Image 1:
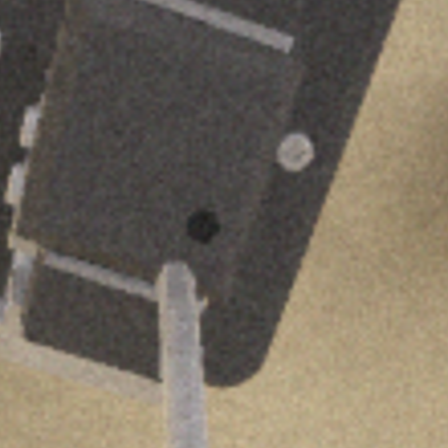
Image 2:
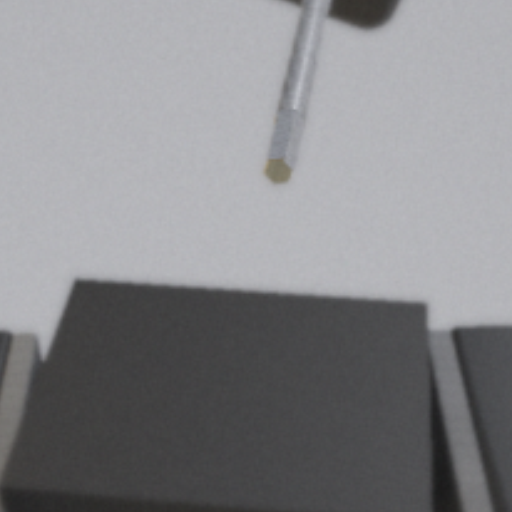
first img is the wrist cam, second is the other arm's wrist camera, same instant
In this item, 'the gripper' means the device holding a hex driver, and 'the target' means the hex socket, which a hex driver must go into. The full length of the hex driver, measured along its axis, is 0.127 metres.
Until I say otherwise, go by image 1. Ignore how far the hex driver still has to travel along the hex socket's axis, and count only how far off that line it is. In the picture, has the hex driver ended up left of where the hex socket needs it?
Yes
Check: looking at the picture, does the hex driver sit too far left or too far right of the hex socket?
Too far left
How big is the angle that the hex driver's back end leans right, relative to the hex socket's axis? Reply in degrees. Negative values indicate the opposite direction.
1.5
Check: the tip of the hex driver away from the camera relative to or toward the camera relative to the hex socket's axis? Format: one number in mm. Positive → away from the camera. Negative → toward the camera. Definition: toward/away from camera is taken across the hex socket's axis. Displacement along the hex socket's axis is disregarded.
-6.0
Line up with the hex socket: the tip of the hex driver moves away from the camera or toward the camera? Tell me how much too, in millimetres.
Away, 6.0 mm
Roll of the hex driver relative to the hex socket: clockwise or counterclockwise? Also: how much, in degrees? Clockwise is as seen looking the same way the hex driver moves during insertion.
Counterclockwise, 18.8°
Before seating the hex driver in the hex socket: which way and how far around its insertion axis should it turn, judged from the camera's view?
clockwise 18.8°
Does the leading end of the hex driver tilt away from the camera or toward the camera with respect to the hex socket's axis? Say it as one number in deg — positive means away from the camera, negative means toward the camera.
1.4
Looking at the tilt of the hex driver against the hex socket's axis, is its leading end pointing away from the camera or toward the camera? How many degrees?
Away, 1.4°
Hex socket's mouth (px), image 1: (202, 226)
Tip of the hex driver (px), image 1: (175, 278)
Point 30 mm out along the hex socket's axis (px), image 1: (205, 337)
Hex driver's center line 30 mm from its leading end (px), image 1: (184, 407)
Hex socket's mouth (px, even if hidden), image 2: (187, 323)
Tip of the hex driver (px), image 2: (278, 172)
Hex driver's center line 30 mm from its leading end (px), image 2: (307, 38)
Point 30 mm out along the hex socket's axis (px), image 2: (231, 134)
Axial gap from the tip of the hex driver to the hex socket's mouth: 30.6 mm
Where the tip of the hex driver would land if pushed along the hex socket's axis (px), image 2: (246, 369)
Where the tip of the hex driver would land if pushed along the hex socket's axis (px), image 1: (175, 169)
